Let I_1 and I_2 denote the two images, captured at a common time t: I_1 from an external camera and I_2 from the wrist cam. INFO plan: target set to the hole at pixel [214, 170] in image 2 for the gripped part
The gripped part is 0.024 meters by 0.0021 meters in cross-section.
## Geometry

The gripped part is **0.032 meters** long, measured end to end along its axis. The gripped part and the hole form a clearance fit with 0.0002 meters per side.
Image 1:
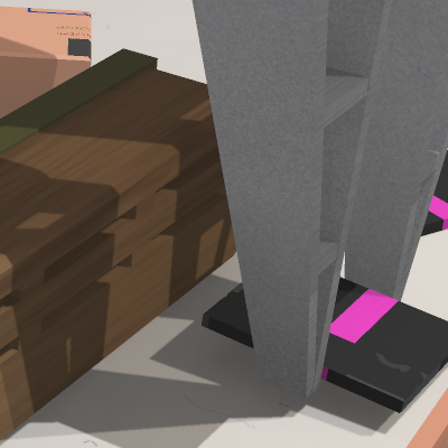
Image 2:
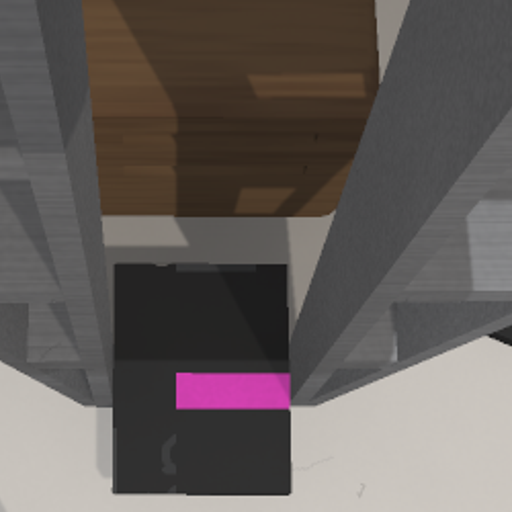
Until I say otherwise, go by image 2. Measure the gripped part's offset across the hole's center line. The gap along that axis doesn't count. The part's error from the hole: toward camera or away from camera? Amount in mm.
Away from camera, 8 mm.
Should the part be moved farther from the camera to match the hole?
No
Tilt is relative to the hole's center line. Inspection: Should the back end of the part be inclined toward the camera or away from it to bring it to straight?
The back end should be inclined 4° toward the camera.
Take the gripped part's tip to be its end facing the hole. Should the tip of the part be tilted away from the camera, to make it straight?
Yes
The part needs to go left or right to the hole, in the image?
Right
